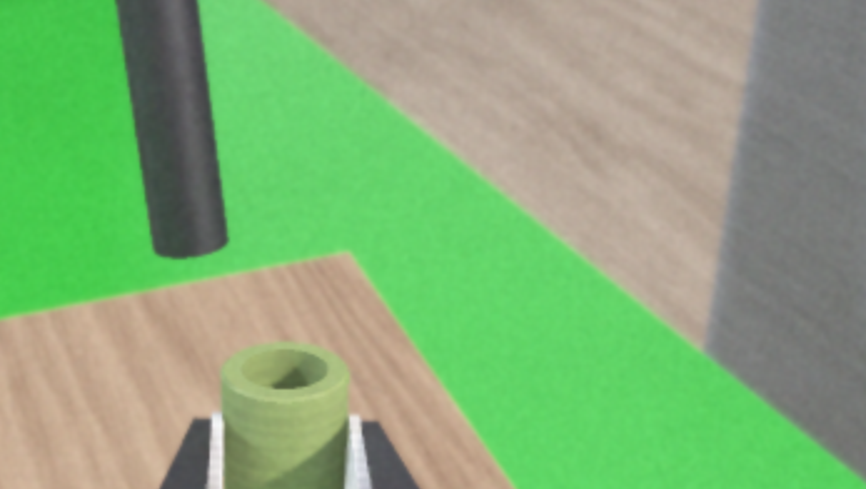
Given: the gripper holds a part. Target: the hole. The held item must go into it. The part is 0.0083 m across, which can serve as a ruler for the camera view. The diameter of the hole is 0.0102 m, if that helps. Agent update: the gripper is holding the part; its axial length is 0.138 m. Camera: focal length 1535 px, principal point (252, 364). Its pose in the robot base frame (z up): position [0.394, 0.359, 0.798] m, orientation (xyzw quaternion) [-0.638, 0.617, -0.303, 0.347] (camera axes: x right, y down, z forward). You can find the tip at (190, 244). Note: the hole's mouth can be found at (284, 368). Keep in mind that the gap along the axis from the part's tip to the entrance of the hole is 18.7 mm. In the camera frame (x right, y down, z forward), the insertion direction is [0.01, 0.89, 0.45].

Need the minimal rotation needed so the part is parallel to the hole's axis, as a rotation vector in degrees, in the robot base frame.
[6, -2, -1]
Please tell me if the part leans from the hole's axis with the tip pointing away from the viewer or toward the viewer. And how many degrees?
toward, 2 deg
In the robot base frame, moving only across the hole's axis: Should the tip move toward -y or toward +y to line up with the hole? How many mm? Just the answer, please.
-y, 9.7 mm
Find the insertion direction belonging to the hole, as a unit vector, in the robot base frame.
[-0.14, 0.02, -0.99]
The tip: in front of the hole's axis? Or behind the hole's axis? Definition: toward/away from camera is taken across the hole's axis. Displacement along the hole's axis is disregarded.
in front
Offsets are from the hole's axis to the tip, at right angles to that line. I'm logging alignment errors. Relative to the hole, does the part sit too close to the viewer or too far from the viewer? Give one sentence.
It sits too close to the viewer.
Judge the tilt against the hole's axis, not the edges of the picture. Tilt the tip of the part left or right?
Left
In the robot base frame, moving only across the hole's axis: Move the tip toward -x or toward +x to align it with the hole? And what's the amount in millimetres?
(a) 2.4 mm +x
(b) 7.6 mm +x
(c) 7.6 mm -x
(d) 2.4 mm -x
b
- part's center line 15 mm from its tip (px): (171, 108)
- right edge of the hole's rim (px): (328, 368)
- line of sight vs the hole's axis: 63 deg
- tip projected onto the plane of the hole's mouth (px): (195, 398)
